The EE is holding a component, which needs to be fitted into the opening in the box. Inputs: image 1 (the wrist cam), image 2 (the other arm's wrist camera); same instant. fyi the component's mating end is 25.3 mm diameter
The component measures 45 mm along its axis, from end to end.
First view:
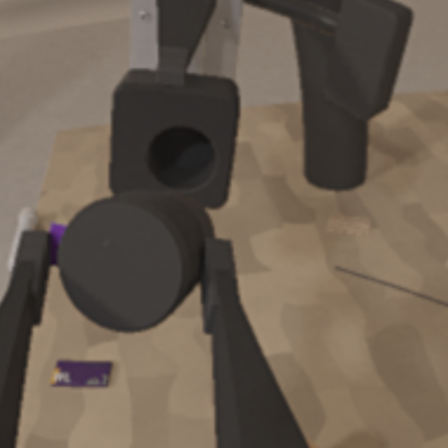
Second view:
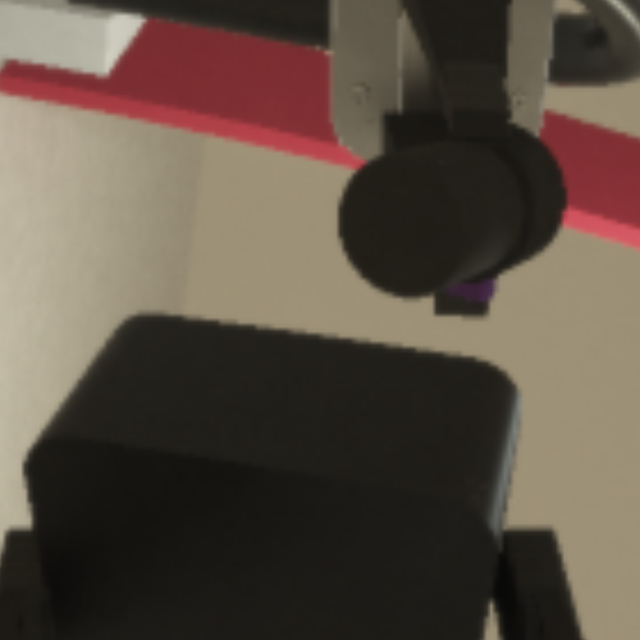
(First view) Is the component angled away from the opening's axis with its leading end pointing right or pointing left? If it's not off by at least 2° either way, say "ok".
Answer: Right
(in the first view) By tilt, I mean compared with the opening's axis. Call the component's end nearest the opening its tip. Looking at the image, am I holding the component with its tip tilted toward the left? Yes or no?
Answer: No
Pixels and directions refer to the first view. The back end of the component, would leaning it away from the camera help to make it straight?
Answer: Yes
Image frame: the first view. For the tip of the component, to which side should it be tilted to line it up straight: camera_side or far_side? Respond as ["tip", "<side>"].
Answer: ["tip", "camera_side"]
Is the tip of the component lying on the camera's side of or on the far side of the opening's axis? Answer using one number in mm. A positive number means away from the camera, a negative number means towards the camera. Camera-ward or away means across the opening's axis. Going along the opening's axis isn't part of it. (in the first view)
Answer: -3.2
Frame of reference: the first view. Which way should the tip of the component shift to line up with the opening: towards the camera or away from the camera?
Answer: Away
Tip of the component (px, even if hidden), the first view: x=171, y=235
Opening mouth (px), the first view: x=181, y=159
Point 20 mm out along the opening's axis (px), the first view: x=177, y=180
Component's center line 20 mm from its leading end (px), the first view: x=151, y=248
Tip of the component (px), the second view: x=399, y=227
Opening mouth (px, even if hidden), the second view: x=281, y=462
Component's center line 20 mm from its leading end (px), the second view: x=449, y=209
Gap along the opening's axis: 65.6 mm
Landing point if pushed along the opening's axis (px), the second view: x=306, y=456
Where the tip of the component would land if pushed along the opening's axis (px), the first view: x=186, y=152
